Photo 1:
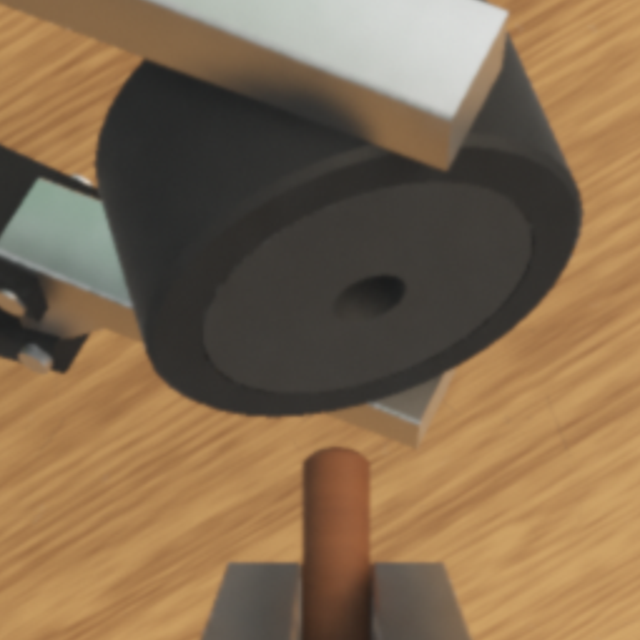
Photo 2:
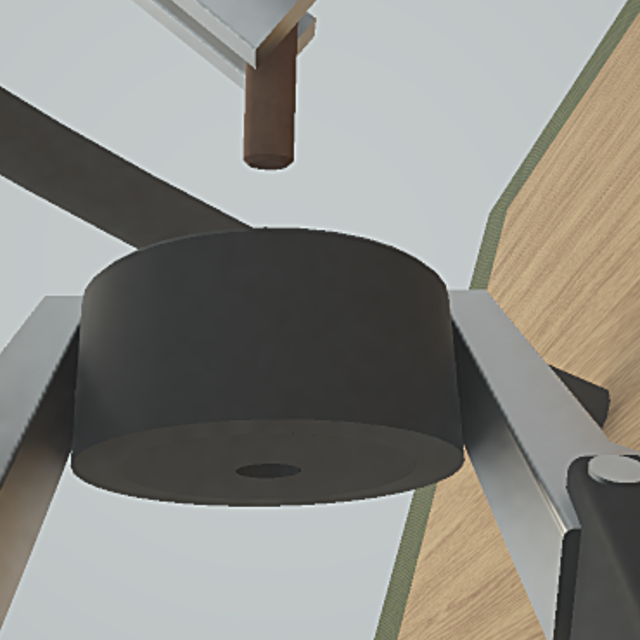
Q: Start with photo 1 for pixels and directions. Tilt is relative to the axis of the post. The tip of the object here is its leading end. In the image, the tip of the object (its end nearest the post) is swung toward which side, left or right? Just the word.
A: right
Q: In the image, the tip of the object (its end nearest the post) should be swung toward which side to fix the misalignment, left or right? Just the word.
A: left
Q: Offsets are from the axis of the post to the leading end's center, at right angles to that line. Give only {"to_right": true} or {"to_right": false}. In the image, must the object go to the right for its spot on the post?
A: {"to_right": false}
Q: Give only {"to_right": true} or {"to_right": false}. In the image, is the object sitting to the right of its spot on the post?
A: {"to_right": true}
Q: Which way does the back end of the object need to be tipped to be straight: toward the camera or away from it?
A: The back end needs to be tipped toward the camera.
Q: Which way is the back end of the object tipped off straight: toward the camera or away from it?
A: The back end is tipped away from the camera.
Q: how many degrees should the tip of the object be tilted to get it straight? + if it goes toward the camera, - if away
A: -3°
